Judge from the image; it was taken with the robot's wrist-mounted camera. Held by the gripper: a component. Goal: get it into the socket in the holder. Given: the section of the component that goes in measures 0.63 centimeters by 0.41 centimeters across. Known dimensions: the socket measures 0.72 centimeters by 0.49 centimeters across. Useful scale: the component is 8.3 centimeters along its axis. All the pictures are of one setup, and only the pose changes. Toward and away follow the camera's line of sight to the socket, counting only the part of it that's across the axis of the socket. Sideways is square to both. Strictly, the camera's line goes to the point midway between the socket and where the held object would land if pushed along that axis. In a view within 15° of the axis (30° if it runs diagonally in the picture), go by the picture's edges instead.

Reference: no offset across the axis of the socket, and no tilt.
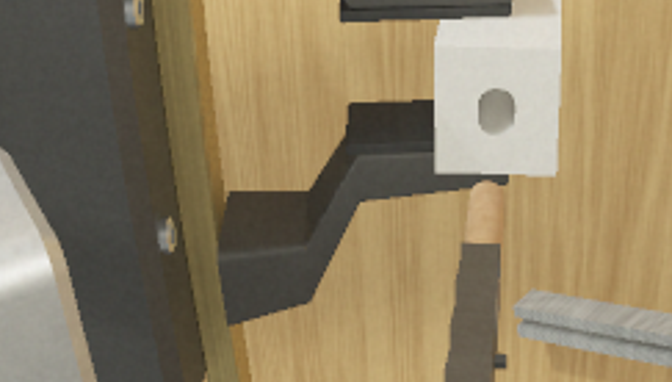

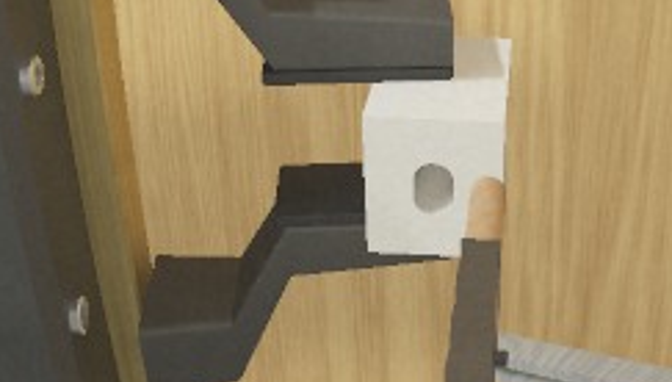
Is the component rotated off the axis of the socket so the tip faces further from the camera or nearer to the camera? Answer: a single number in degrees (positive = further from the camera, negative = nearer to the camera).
-1
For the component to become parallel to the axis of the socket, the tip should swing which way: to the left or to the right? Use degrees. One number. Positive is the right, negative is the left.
0
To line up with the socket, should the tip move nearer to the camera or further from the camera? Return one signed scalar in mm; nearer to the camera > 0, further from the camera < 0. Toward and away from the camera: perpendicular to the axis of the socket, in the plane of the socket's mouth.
-3.1
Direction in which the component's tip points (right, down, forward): [0.00, -0.51, 0.86]

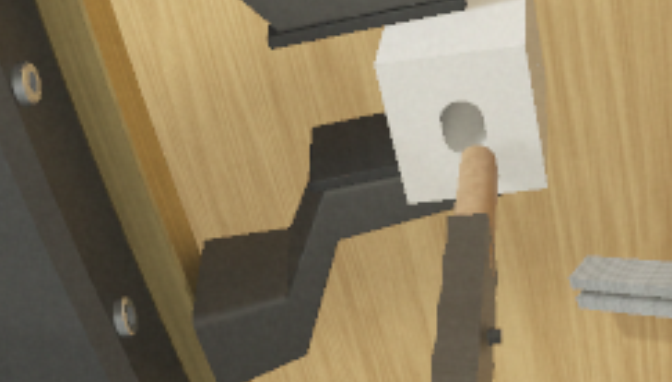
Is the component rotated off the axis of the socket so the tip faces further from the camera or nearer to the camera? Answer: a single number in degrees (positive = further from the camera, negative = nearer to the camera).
0
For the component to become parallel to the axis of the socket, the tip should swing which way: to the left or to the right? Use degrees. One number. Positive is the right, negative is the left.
0
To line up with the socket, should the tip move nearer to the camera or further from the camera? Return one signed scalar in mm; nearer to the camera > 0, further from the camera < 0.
3.5
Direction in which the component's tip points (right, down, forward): [-0.01, -0.56, 0.83]

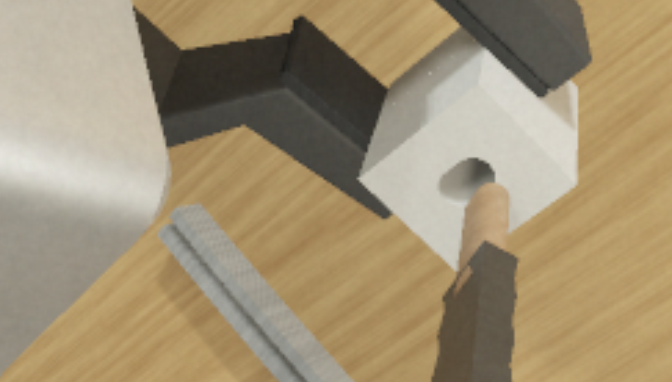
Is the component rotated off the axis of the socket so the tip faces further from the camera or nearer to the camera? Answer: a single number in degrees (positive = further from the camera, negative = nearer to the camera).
1
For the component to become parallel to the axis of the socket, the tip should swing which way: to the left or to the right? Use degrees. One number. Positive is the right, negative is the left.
1
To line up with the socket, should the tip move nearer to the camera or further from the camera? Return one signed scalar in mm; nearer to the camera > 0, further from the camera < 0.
2.3
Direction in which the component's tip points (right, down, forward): [0.00, -0.50, 0.87]

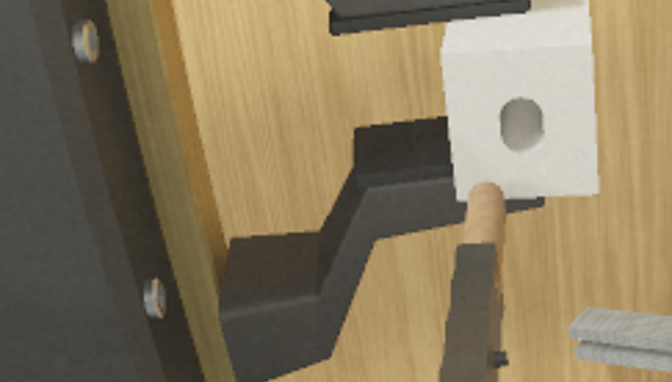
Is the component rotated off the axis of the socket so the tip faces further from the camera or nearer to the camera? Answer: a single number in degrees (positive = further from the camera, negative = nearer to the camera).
0
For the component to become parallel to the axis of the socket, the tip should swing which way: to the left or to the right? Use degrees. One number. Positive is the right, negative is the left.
0
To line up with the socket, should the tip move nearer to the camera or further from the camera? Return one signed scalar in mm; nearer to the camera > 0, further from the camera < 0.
9.1
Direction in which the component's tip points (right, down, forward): [0.00, -0.50, 0.87]

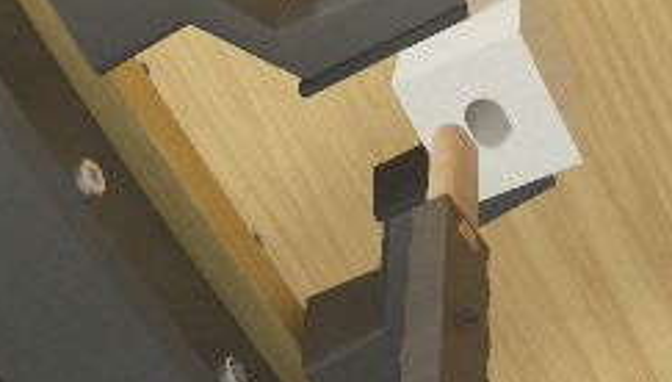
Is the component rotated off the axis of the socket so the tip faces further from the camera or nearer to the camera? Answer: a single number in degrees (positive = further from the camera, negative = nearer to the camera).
-5
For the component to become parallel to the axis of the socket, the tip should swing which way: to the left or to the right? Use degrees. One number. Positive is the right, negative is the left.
3
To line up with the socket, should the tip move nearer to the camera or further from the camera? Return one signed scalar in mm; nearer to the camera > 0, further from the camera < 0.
-2.2
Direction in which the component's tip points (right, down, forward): [-0.05, -0.60, 0.80]

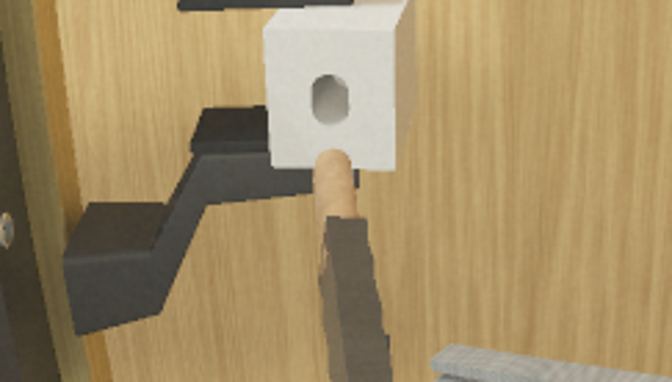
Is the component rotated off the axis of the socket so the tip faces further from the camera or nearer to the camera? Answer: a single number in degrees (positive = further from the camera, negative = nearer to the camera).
-3
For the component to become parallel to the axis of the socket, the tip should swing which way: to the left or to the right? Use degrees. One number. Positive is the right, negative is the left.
16
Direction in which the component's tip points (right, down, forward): [-0.23, -0.55, 0.80]

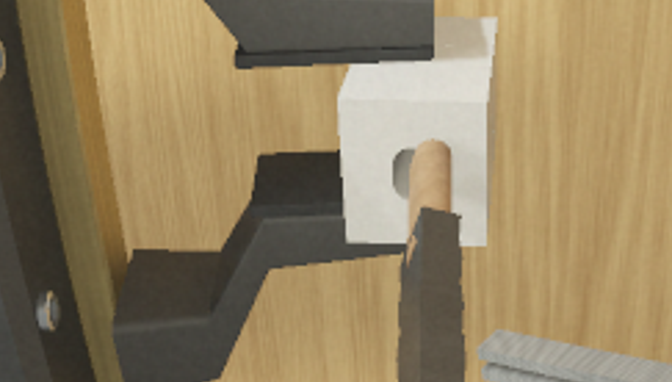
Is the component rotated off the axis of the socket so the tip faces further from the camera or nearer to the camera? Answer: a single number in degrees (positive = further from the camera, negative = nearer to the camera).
-4
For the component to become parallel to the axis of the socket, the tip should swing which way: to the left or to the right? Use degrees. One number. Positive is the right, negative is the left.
6
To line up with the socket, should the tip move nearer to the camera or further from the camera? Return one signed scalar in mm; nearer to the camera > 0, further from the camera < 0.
-2.6
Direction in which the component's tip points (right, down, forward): [-0.09, -0.57, 0.81]
